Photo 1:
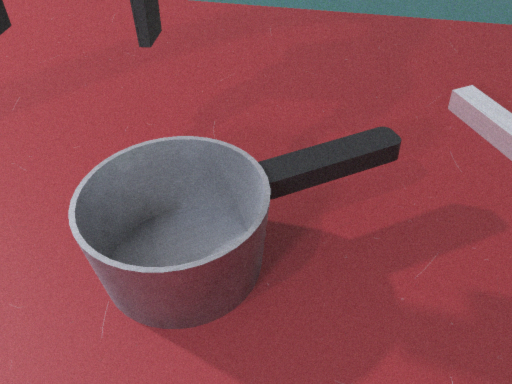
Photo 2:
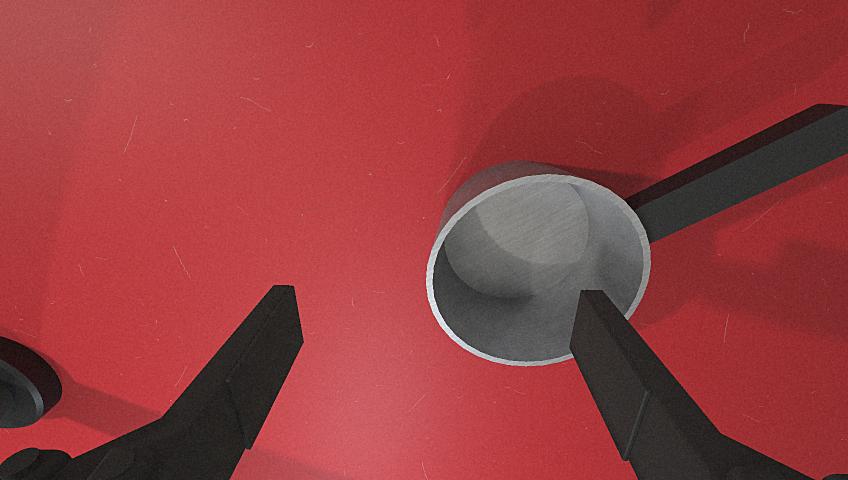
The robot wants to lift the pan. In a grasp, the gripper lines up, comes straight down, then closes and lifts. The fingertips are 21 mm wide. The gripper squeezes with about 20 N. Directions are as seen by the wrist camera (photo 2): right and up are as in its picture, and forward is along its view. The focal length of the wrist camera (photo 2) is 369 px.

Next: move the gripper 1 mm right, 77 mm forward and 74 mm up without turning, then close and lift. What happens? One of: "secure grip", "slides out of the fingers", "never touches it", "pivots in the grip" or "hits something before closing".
never touches it
